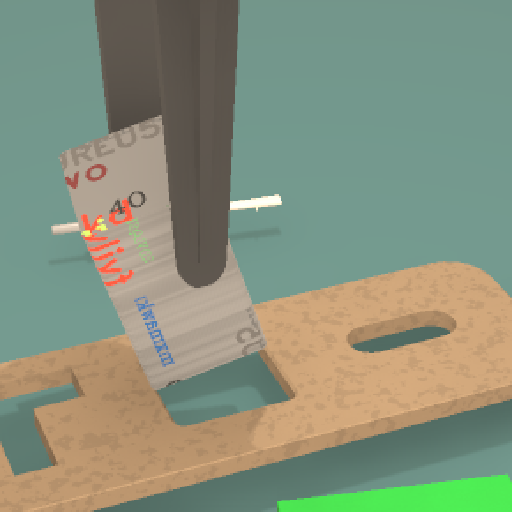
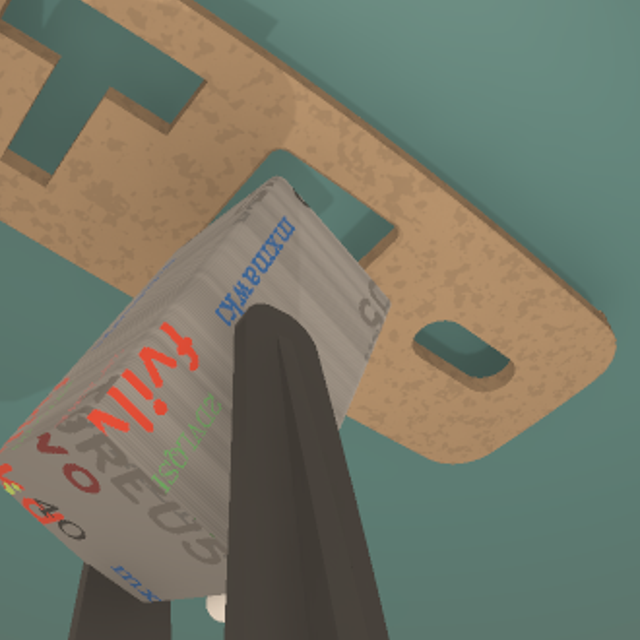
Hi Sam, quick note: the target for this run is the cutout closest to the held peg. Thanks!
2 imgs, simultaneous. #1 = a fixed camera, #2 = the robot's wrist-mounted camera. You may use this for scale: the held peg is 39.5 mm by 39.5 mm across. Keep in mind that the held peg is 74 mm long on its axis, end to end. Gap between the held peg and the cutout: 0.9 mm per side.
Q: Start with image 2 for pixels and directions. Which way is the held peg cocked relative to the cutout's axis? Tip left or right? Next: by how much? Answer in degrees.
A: right, 20°

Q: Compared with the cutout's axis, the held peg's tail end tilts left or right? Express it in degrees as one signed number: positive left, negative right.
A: 20

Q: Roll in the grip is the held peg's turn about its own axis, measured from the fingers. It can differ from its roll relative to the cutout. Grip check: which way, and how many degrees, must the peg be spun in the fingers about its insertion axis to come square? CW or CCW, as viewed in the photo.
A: CCW 14°

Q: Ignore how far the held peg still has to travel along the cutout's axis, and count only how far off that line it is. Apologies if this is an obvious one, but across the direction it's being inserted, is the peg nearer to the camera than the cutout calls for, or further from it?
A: nearer

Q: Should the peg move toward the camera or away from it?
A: away

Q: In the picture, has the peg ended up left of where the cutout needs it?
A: Yes

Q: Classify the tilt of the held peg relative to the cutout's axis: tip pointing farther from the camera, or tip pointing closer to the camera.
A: farther

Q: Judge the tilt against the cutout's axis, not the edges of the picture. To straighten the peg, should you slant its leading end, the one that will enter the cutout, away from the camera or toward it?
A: toward

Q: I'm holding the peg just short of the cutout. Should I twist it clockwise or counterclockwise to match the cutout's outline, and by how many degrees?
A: Counterclockwise, 7 degrees.

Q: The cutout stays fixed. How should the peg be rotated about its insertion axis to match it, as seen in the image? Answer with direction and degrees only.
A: counterclockwise 7 degrees

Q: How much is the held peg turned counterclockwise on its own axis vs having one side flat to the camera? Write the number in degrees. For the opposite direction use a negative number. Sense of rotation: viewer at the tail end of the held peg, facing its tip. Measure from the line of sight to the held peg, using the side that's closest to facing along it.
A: -20
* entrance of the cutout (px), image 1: [217, 376]
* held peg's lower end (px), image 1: [195, 326]
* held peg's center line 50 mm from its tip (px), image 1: [153, 224]
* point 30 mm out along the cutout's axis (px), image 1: [214, 300]
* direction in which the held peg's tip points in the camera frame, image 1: [0.21, 0.72, 0.66]
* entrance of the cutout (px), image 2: [292, 245]
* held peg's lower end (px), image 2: [277, 279]
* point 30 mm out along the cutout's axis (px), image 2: [293, 324]
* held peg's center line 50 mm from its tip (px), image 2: [178, 429]
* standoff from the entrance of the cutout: 20.4 mm
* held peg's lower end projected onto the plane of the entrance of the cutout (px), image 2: [278, 228]
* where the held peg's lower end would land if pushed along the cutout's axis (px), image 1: [198, 377]
